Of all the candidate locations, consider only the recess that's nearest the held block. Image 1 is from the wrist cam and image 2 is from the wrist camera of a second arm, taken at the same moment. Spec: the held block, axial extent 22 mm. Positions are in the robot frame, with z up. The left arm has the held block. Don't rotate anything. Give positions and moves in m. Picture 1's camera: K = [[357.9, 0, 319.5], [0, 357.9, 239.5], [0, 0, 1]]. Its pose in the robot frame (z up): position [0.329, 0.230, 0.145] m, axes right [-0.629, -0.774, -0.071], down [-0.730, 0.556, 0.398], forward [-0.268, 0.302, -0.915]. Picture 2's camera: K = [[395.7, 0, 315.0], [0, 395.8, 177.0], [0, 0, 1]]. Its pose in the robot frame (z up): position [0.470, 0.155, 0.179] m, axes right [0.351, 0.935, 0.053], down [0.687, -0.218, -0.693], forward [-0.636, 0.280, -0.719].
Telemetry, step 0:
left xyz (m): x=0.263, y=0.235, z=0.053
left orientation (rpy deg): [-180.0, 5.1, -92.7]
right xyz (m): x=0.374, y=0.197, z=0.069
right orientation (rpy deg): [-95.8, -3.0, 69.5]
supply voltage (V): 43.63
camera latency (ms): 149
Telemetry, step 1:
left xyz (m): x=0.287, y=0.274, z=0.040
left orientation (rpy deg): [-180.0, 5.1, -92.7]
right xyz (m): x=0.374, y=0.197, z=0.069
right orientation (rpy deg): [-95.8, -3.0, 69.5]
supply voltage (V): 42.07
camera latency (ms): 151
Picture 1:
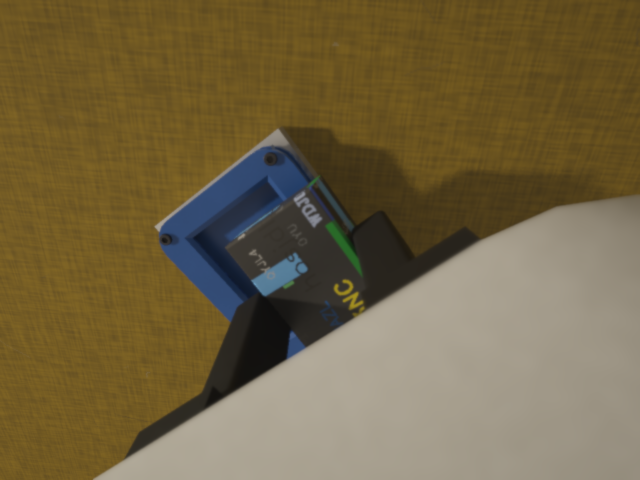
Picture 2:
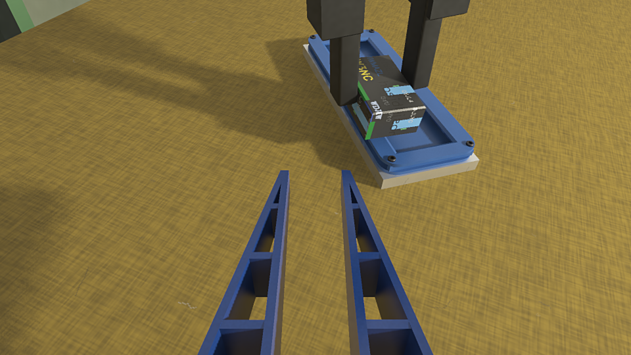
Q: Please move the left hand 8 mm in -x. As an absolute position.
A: x=0.279, y=0.274, z=0.040
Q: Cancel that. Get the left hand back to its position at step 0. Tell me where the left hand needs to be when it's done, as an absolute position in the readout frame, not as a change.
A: x=0.263, y=0.235, z=0.053
